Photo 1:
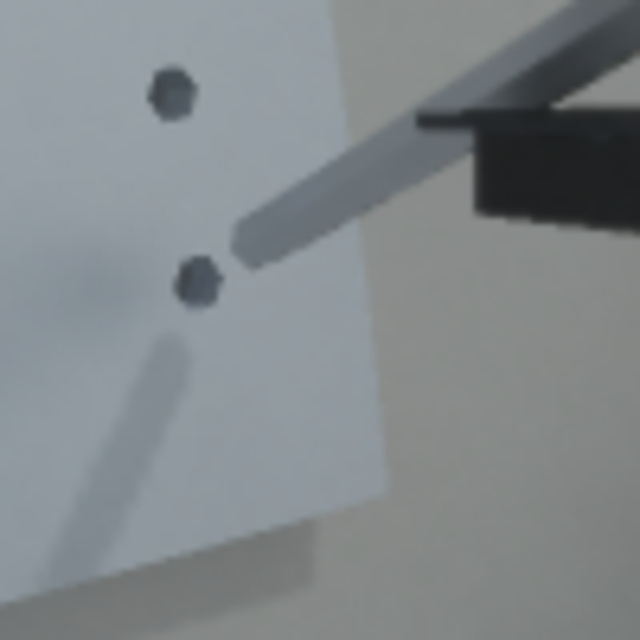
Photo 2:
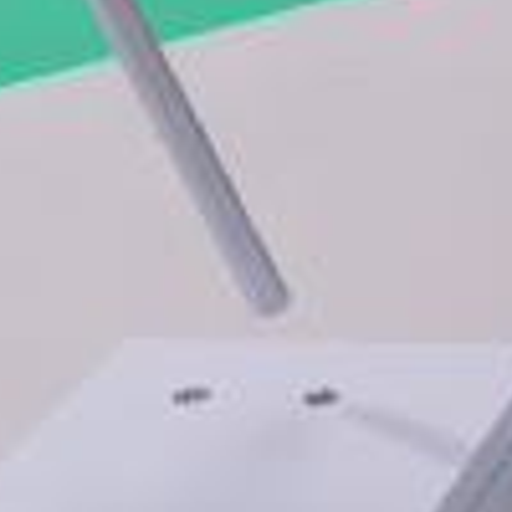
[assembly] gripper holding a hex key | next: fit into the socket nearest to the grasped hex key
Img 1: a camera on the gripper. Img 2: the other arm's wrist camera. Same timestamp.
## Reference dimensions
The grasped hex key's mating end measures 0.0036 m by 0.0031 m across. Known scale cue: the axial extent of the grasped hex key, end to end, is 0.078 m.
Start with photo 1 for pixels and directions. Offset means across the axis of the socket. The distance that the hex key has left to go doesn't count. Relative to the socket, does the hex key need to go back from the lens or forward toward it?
Back from the lens, 1.4 mm.
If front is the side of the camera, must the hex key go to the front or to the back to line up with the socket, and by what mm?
To the back, 1.4 mm.
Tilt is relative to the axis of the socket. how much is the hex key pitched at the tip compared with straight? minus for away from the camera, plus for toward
-16°
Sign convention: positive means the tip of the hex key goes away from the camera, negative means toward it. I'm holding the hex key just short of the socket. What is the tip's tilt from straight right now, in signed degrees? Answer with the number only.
16
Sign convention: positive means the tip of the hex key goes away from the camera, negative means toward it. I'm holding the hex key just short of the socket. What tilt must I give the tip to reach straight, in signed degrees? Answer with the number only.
-16
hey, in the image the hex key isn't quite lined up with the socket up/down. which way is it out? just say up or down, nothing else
up
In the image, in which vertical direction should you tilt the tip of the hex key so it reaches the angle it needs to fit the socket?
Up
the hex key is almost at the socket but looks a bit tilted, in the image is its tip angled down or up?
its tip is angled down.
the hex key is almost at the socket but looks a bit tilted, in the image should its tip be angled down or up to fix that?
its tip should be angled up.
